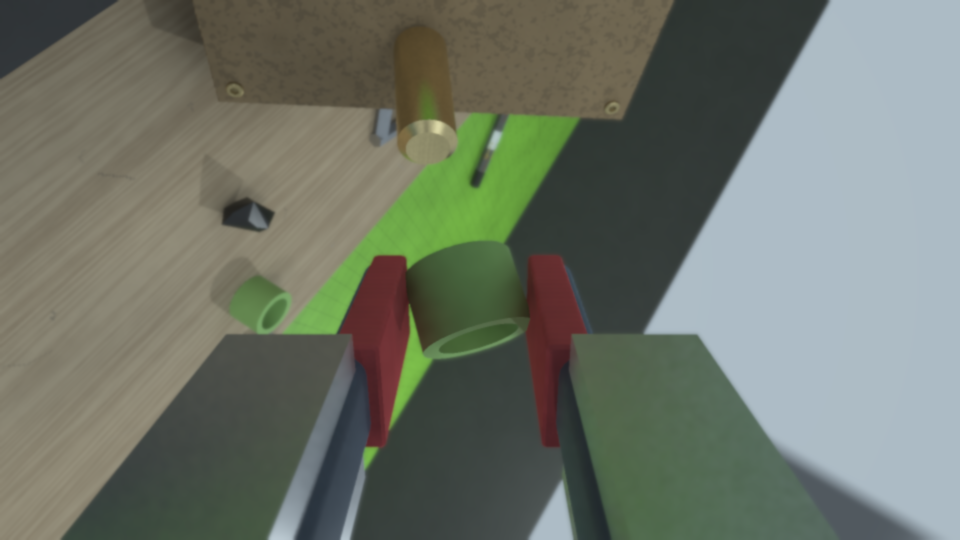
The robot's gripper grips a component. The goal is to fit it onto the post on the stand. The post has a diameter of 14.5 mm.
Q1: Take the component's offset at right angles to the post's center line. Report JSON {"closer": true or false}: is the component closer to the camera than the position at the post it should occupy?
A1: {"closer": true}
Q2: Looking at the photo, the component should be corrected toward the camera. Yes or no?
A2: No
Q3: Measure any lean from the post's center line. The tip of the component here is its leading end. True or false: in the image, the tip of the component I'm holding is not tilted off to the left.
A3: False
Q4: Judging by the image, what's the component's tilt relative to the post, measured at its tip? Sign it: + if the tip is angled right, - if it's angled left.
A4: -11°
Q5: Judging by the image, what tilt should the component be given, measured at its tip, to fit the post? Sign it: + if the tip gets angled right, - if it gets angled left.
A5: 11°
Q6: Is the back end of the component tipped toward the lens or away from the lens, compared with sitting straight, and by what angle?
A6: Away from the lens, 14°
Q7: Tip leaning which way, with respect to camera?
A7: Toward the camera.
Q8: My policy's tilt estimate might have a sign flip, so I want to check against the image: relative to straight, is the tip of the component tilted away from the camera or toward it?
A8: The tip is tilted toward the camera.
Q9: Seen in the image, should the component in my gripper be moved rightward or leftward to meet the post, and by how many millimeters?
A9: Leftward, 3.9 mm
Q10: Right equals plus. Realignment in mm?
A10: -3.9 mm
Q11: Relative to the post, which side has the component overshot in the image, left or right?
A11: Right
